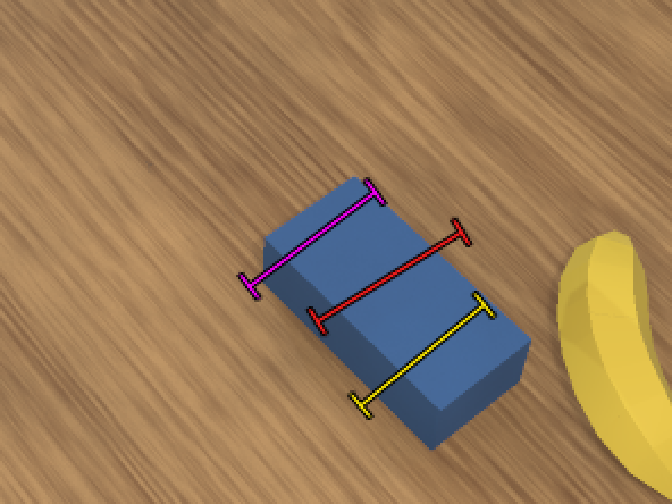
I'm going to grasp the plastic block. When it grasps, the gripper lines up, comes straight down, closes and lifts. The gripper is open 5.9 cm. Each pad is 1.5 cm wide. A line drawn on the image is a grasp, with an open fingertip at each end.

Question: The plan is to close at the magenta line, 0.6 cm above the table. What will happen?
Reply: It's held firmly, and lifts cleanly.
